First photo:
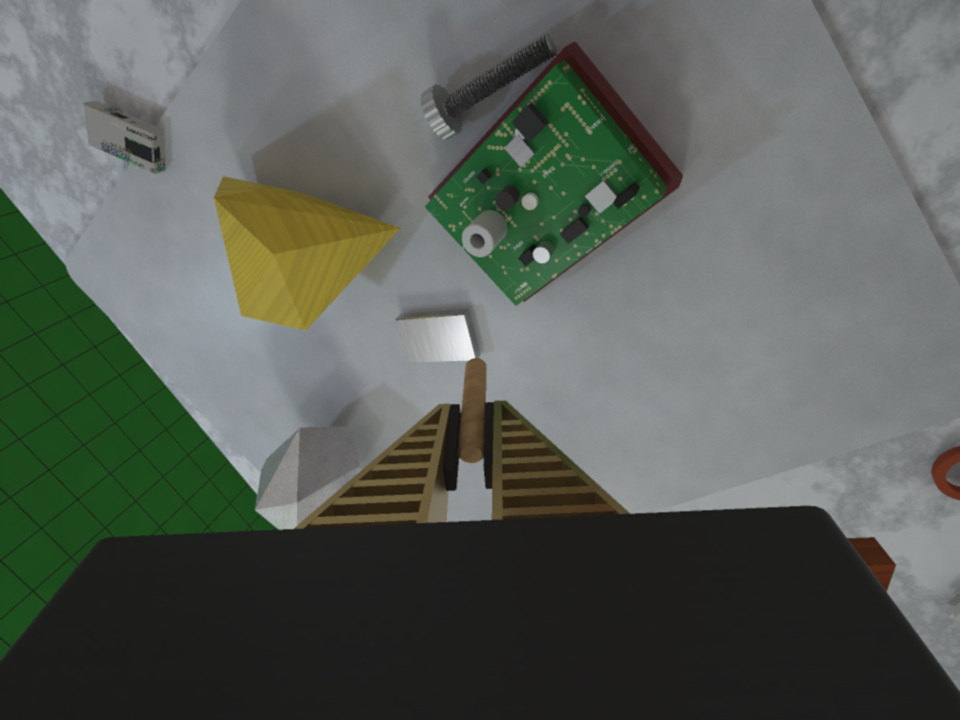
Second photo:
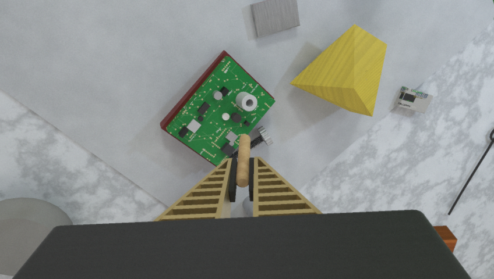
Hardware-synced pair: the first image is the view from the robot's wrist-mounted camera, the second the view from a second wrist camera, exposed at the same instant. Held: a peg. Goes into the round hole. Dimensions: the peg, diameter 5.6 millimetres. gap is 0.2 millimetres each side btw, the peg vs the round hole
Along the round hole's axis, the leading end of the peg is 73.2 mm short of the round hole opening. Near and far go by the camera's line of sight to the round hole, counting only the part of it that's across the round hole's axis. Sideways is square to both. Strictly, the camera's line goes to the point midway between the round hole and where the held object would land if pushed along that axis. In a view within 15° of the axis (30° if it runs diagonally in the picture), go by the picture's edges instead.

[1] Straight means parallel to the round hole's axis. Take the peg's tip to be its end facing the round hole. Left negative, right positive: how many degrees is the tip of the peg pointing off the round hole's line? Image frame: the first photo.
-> -12°
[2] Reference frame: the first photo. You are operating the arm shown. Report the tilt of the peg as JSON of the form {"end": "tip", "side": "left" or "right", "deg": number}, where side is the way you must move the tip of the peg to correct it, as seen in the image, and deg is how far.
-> {"end": "tip", "side": "right", "deg": 12}
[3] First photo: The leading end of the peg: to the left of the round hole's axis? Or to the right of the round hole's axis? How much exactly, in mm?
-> Right, 24 mm
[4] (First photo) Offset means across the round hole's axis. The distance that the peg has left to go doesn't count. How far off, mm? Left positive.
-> -24 mm
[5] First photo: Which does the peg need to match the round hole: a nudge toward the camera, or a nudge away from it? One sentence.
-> It needs a nudge away from the camera.
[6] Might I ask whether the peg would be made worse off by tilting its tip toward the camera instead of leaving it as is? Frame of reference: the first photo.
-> No
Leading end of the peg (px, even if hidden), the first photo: [476, 366]
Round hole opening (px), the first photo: [477, 241]
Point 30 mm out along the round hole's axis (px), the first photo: [442, 276]
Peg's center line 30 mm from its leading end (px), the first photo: [472, 431]
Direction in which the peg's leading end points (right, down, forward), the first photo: [0.02, -0.46, 0.89]
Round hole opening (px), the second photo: [249, 103]
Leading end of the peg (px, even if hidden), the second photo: [245, 138]
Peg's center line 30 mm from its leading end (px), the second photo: [243, 171]
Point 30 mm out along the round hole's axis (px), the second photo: [265, 112]
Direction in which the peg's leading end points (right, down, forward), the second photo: [0.02, -0.46, 0.89]
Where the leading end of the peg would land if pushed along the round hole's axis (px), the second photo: [211, 108]
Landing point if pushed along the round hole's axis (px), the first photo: [555, 251]
